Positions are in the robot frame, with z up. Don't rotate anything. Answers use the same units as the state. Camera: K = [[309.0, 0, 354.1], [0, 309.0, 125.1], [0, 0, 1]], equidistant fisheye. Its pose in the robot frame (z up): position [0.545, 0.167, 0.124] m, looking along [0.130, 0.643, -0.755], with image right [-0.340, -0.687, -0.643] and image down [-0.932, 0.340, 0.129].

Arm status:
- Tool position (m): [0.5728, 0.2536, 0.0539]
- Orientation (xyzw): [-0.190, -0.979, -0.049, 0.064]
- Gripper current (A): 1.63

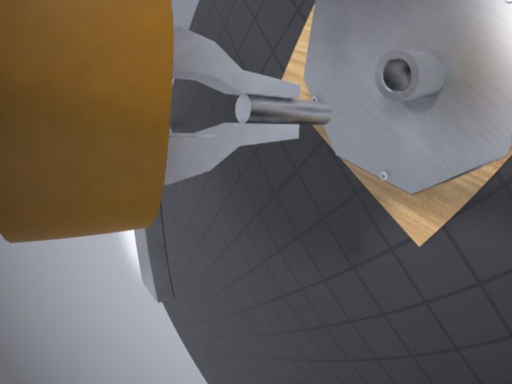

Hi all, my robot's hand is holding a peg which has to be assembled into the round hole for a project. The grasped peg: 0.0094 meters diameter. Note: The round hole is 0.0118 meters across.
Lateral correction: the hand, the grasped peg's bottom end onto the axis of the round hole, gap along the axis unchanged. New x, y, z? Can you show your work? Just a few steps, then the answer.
Now at [0.5728, 0.2536, 0.0539]
Move by [0.0003, -0.0353, 0.0000]
x: 0.5728 + 0.0003 = 0.5731
y: 0.2536 - 0.0353 = 0.2183
z: 0.0539 + 0.0000 = 0.0539
Answer: [0.5731, 0.2183, 0.0539]
